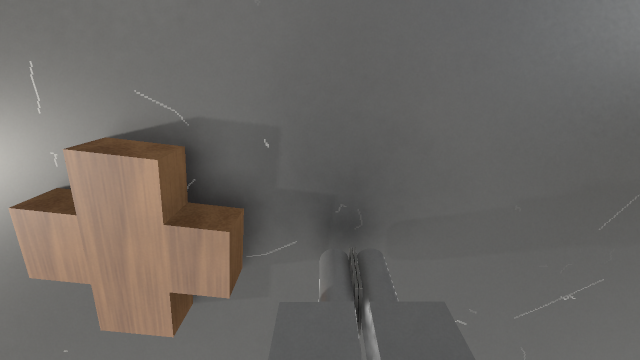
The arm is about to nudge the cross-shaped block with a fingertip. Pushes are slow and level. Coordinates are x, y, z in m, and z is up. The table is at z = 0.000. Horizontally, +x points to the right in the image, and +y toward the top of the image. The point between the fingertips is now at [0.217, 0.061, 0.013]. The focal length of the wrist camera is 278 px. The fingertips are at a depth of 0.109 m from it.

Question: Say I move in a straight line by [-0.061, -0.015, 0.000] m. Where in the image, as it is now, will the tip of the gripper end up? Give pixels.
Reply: [202, 297]

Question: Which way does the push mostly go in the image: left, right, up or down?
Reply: left

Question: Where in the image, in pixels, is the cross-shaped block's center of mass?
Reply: [141, 241]

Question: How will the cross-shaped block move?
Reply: It slides, and turns clockwise by about 20° (seen from above).

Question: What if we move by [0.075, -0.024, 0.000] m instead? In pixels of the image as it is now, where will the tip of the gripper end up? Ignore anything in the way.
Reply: [530, 316]
